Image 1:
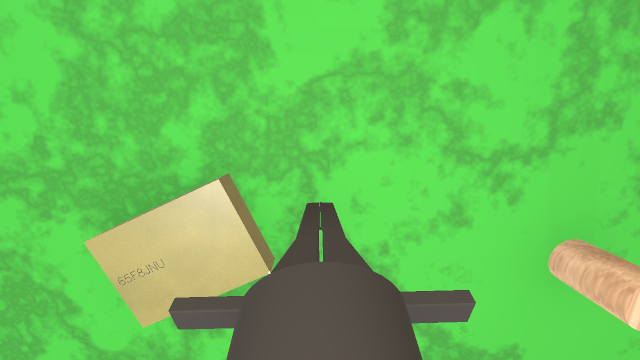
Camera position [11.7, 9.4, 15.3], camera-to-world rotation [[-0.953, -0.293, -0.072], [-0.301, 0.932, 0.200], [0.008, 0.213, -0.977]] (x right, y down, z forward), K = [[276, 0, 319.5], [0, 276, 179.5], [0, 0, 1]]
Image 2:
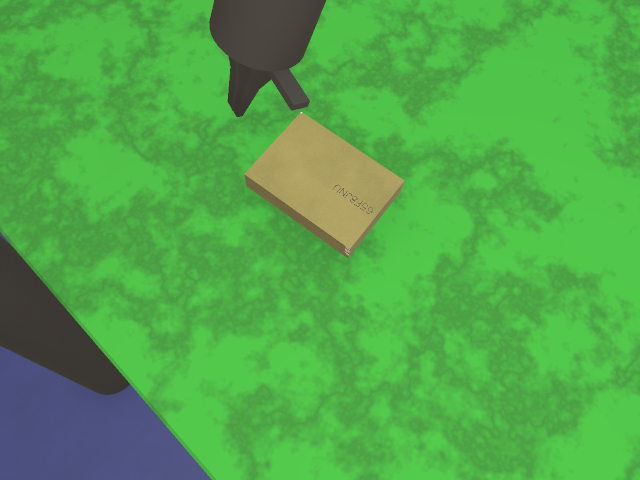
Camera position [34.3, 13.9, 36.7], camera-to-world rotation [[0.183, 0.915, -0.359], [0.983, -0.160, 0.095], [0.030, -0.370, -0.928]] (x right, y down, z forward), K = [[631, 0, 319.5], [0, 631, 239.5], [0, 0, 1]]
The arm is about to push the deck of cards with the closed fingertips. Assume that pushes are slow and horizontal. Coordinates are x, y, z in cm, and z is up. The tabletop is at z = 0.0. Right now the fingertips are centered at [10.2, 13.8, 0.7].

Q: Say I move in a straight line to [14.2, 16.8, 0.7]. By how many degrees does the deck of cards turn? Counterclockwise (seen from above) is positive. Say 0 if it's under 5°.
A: 0

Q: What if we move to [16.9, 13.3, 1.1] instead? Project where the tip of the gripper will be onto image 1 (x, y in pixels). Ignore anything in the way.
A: [199, 163]
